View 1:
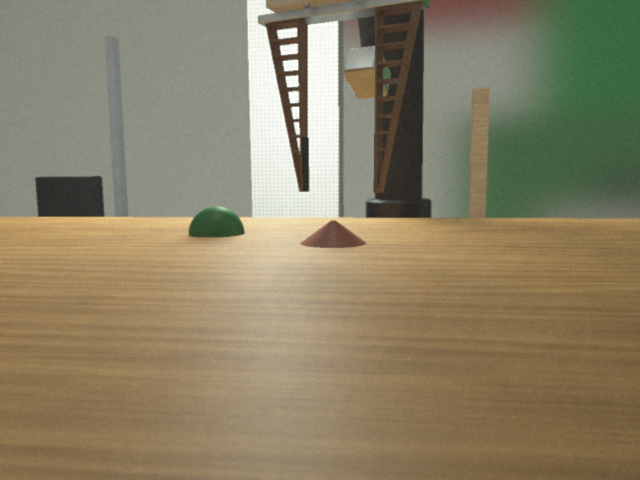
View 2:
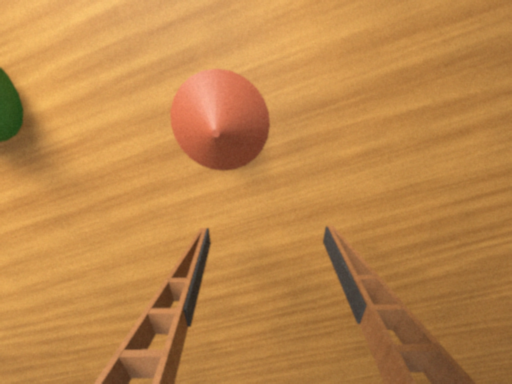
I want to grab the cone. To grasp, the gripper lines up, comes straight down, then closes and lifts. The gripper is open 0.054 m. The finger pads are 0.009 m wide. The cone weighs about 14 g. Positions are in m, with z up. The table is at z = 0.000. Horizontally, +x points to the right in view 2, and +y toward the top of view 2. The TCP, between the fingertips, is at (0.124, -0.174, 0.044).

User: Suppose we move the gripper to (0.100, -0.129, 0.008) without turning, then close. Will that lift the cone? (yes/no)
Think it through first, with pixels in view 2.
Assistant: Open fingertips: (166, 124) and (270, 123)
Their height above the table: 0.008 m
Way in: clear.
The fingers overlap it by 0.011 m from their tips.
They meet a corner or a slope.
That's too steep for friction to hold.
Answer: no

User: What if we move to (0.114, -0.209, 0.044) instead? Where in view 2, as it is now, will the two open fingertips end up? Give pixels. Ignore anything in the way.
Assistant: (198, 286) and (297, 285)

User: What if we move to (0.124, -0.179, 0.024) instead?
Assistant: (216, 220) and (312, 219)

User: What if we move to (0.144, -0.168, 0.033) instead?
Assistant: (252, 211) and (358, 210)

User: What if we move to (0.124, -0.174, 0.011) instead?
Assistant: (219, 200) and (308, 199)
